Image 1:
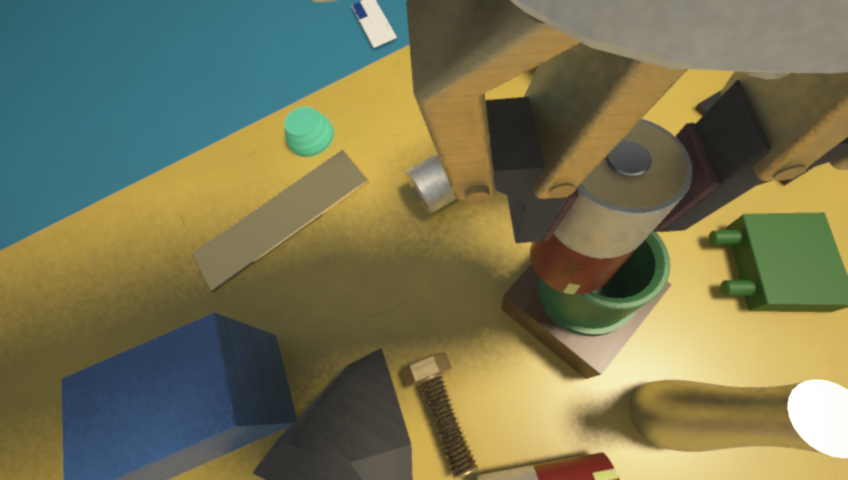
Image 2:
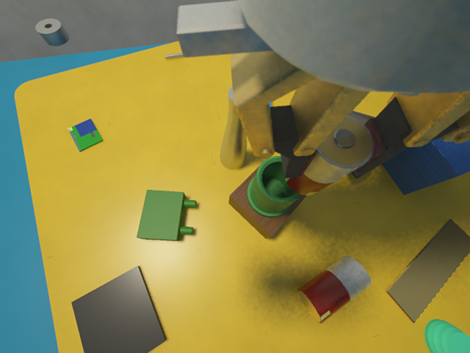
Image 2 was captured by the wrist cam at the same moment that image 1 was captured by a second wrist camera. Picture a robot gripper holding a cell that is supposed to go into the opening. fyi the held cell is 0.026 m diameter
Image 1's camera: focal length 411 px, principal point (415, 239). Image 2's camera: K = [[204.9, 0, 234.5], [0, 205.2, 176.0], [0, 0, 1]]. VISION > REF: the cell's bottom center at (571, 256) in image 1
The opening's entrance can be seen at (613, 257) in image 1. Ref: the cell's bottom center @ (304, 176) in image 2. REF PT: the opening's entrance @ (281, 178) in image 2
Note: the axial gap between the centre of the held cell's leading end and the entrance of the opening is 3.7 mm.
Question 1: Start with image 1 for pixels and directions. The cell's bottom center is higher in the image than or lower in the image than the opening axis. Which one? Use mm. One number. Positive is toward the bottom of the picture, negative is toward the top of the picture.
0.2
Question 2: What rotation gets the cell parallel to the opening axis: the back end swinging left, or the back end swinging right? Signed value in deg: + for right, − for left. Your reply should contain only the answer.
-3
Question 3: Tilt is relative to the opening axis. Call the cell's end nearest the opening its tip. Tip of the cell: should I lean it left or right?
Right.
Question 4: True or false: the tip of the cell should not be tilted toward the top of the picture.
False
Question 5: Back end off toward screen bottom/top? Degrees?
Toward screen top, 4°
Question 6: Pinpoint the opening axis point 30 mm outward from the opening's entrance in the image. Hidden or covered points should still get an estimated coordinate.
(647, 217)
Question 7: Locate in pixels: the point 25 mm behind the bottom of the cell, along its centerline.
(593, 218)
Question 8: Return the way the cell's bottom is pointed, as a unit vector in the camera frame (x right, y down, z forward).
[0.10, 0.44, 0.89]
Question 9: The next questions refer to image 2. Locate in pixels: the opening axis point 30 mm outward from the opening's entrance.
(297, 157)
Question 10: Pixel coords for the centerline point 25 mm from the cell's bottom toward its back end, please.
(319, 161)
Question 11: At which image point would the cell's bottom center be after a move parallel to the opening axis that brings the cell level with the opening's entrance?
(302, 178)
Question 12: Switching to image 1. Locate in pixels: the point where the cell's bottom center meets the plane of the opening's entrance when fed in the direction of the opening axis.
(568, 260)
